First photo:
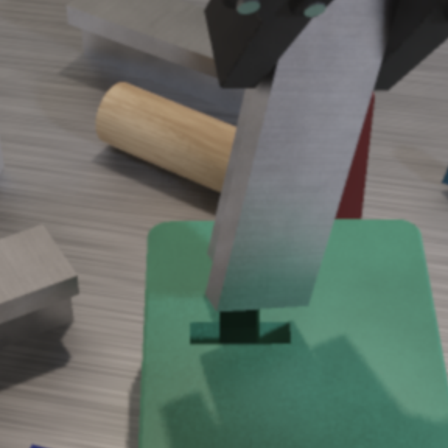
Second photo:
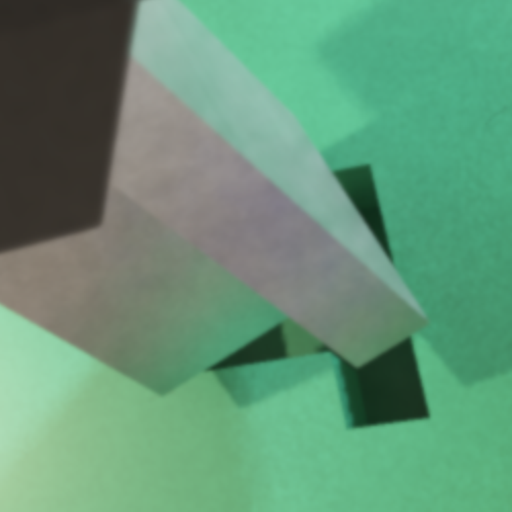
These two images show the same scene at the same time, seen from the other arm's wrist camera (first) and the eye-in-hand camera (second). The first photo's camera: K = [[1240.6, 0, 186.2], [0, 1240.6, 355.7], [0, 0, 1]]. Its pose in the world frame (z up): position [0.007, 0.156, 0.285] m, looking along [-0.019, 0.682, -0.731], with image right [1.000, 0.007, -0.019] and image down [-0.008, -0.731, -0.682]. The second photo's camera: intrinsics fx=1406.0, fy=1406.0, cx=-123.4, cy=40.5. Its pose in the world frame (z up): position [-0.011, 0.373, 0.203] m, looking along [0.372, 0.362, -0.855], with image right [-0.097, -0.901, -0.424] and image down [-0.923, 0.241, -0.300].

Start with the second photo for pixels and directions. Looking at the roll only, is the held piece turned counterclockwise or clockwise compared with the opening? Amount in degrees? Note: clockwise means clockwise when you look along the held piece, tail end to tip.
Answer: 20° counterclockwise

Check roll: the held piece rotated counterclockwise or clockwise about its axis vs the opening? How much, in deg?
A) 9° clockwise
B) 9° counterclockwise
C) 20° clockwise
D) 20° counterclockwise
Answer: D

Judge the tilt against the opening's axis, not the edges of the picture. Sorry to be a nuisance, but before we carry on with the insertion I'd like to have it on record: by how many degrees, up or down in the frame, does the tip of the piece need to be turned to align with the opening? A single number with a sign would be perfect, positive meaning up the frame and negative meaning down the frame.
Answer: +11°

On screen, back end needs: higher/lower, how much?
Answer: Lower, 11°

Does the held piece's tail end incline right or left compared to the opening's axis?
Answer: left

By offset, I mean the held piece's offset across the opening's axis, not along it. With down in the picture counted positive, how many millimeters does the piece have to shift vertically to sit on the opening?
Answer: 1 mm

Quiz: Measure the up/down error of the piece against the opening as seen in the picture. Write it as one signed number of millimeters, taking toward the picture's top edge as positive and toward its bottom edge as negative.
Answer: +1 mm
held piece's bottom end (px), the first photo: [243, 280]
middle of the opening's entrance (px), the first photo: [239, 308]
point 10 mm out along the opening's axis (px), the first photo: [239, 282]
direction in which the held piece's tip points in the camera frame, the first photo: [-0.19, 0.79, 0.58]
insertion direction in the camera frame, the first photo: [0.02, 0.68, 0.73]
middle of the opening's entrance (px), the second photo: [270, 308]
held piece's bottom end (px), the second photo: [247, 285]
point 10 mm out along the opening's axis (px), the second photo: [252, 295]
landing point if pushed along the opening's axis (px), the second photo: [266, 299]
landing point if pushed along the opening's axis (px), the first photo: [242, 307]

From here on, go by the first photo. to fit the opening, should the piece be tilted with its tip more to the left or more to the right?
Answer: right

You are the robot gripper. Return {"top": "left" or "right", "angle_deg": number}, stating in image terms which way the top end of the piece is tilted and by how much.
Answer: {"top": "right", "angle_deg": 11}
